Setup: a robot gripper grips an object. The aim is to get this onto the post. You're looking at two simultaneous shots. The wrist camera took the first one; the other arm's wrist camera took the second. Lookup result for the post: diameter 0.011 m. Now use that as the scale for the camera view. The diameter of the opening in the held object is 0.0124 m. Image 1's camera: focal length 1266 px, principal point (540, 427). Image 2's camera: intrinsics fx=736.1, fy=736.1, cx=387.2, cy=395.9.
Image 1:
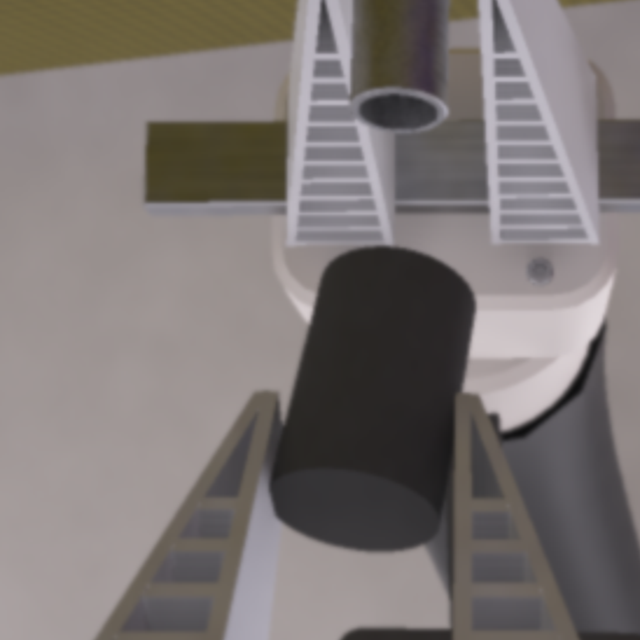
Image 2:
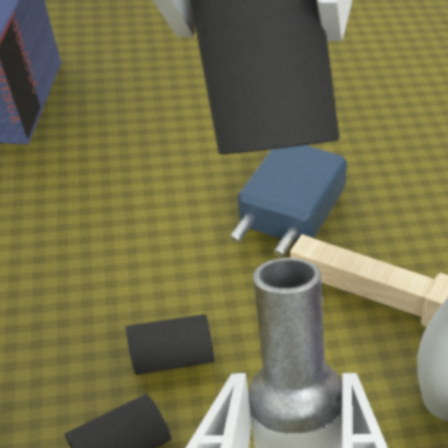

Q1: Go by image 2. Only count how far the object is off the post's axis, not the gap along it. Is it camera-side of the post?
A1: Yes.
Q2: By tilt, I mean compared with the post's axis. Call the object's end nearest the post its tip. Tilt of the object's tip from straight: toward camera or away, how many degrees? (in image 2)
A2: Toward, 20°
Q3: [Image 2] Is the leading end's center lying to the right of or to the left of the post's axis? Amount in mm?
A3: Right, 0.4 mm
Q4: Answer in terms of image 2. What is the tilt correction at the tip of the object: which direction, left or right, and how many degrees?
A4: Left, 5°
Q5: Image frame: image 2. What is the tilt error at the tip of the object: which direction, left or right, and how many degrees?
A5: Right, 5°
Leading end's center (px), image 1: (399, 295)
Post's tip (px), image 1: (398, 112)
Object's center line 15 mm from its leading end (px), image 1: (375, 409)
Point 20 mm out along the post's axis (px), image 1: (394, 281)
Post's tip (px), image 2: (287, 273)
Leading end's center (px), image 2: (279, 147)
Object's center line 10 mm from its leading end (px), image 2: (268, 71)
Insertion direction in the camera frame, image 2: [-0.02, 0.77, 0.64]
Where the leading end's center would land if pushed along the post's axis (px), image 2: (289, 277)
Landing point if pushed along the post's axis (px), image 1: (403, 116)
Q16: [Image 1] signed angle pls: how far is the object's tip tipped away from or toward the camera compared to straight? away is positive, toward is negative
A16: +19°
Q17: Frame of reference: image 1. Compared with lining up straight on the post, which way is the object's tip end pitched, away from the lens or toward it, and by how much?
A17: Away from the lens, 19°
